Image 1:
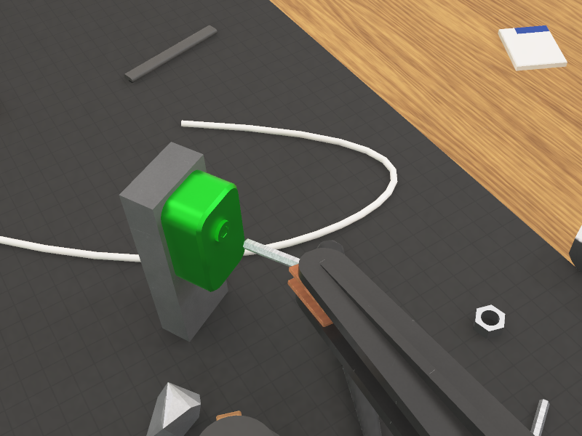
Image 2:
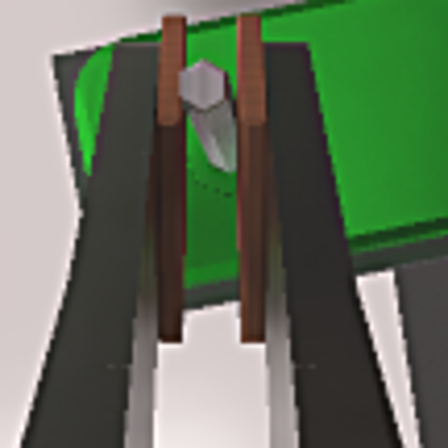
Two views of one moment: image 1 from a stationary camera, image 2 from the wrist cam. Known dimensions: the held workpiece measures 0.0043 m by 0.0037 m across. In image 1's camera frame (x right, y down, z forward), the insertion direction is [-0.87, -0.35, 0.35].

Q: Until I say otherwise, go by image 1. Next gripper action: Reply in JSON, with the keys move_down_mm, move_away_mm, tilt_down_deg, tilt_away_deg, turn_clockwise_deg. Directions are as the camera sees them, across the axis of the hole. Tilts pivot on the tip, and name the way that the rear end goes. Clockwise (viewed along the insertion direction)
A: {"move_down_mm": -1.0, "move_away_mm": 0.7, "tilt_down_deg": 2, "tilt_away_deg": 2, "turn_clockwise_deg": -11}
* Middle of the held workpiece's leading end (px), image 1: (245, 243)
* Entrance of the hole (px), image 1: (224, 231)
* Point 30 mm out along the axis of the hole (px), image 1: (291, 260)
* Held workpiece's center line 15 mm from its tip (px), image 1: (279, 256)
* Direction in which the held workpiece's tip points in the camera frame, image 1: [-0.87, -0.32, 0.39]
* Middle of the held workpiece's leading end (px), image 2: (229, 152)
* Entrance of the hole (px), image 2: (227, 151)
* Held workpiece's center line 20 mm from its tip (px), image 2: (221, 130)
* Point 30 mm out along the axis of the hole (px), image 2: (230, 117)
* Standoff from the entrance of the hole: 10.4 mm
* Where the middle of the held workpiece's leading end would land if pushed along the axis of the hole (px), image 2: (228, 162)
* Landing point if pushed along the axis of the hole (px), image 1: (222, 233)
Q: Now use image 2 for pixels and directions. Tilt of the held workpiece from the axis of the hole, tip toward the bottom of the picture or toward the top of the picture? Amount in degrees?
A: 0 deg
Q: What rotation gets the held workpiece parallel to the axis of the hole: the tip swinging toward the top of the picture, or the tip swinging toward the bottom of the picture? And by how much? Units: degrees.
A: 0 deg
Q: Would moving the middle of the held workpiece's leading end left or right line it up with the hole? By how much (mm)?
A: Left, 0.1 mm
